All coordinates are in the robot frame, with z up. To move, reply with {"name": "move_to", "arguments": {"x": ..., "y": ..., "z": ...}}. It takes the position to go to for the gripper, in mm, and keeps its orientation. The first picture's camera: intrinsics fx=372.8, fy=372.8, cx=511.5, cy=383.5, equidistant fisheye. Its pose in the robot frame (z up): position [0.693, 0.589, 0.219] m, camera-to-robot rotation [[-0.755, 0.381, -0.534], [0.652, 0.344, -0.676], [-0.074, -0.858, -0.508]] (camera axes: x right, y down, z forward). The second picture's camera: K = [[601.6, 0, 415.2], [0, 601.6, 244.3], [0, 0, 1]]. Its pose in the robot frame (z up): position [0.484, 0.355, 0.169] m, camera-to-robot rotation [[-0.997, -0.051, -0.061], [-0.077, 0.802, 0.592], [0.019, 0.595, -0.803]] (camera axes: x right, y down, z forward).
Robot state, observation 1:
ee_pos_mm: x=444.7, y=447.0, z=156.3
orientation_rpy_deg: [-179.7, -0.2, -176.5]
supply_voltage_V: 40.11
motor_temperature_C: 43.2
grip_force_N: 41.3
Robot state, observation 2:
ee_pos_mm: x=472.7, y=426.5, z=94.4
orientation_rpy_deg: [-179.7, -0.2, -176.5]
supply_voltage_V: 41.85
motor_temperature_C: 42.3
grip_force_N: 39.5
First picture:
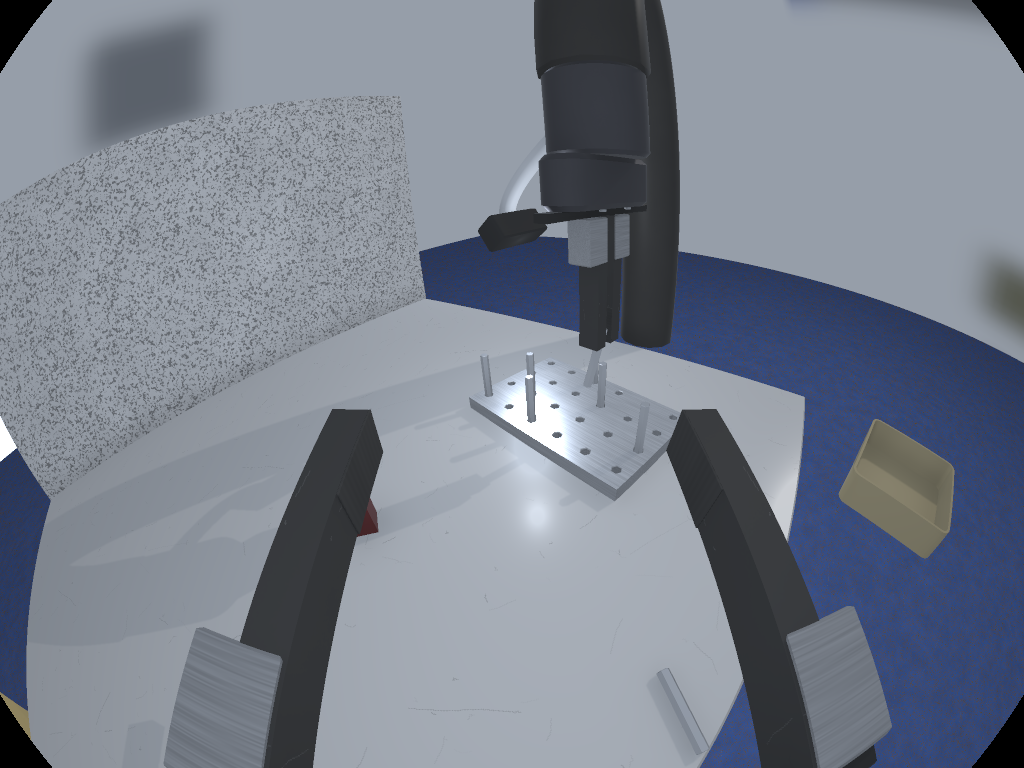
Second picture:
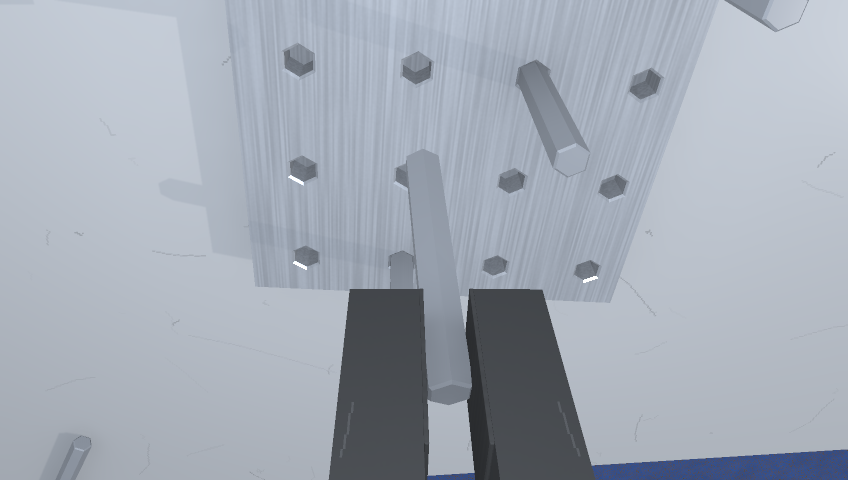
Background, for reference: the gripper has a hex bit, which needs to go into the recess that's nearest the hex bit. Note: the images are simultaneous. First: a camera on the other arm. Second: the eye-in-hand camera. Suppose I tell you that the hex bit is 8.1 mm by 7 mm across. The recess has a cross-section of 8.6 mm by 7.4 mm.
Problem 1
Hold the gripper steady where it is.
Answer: {"name": "move_to", "arguments": {"x": 472.7, "y": 426.5, "z": 94.4}}

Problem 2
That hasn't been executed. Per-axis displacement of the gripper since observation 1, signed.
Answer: x=28.0, y=-20.5, z=-61.9

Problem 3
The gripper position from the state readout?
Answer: x=472.7, y=426.5, z=94.4

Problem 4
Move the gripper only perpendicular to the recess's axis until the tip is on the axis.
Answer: {"name": "move_to", "arguments": {"x": 473.5, "y": 420.4, "z": 94.4}}
